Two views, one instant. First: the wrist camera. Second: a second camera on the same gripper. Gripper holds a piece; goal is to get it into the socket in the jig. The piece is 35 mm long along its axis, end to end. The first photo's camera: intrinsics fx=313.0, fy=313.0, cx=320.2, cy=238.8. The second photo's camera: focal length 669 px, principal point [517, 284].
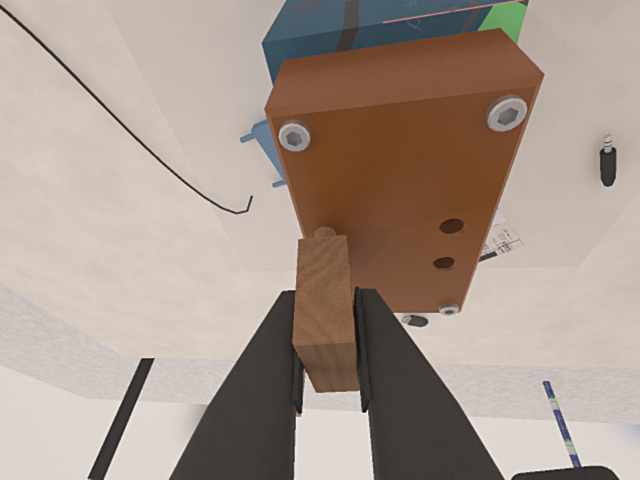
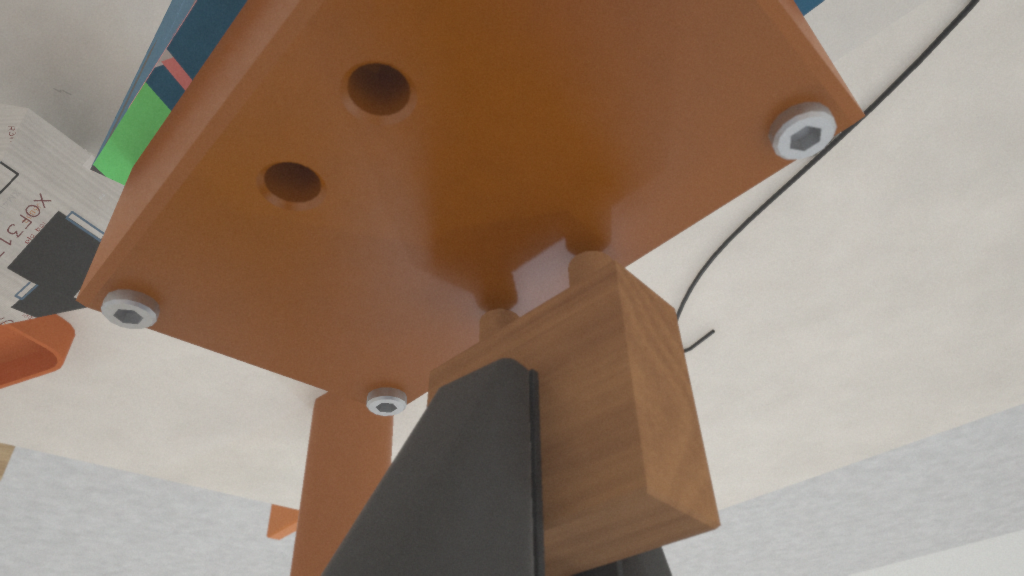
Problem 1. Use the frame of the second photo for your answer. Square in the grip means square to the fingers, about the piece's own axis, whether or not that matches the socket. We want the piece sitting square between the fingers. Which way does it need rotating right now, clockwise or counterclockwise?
It needs rotating clockwise, by 5°.
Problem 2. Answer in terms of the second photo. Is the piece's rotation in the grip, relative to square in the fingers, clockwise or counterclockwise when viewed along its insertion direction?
Counterclockwise
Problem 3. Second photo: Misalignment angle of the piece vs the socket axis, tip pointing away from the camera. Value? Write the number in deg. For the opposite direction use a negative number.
3
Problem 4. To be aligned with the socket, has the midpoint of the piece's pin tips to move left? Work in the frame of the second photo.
yes
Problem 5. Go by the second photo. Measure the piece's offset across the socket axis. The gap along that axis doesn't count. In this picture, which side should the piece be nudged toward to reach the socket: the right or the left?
It should be nudged toward the left.
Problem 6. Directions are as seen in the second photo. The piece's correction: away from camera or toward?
Toward the camera.
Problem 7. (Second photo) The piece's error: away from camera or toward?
Away from the camera.
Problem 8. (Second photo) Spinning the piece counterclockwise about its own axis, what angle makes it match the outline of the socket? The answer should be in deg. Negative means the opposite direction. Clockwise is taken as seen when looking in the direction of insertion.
2
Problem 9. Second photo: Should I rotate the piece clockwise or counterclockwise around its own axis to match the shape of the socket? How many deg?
counterclockwise, 2°
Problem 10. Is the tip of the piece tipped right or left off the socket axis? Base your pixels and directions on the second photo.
right
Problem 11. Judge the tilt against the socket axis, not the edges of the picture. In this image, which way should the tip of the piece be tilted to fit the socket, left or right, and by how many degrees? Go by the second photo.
Left, 4 degrees
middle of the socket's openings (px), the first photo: [447, 247]
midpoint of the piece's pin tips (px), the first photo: [328, 250]
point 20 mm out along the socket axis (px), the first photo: [463, 310]
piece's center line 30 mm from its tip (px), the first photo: [331, 350]
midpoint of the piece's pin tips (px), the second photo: [543, 292]
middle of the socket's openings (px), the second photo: [332, 143]
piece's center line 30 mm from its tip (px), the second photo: [552, 509]
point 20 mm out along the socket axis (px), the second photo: [308, 296]
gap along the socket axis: 1.3 mm
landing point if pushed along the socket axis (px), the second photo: [542, 284]
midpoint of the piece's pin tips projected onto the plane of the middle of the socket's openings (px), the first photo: [328, 247]
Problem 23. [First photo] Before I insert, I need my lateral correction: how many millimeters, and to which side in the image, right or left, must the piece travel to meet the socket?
33.9 mm, right
